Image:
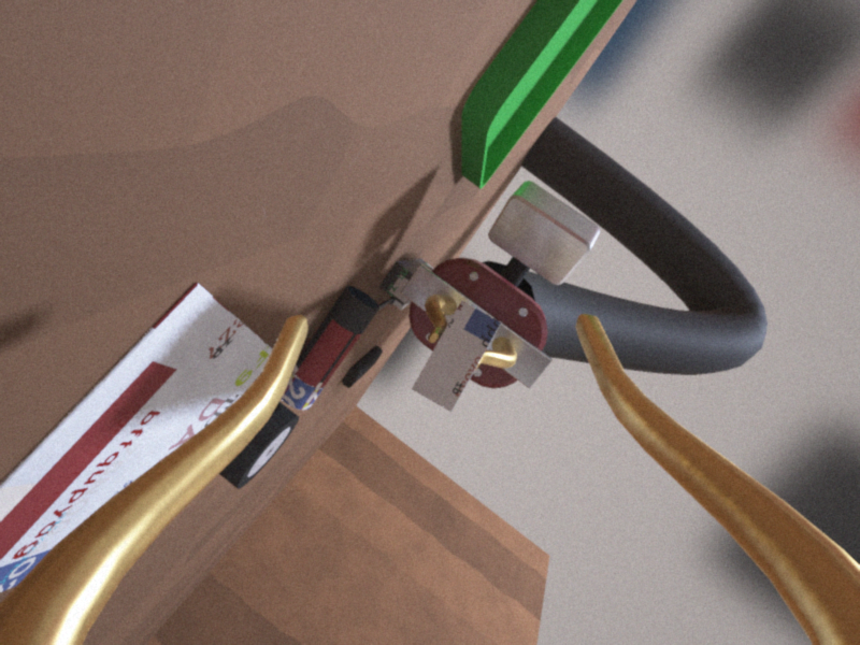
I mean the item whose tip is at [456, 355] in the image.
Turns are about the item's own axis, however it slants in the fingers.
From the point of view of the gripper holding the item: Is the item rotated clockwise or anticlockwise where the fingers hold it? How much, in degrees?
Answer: 7° clockwise
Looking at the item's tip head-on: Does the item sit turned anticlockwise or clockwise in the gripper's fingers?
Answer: Anticlockwise
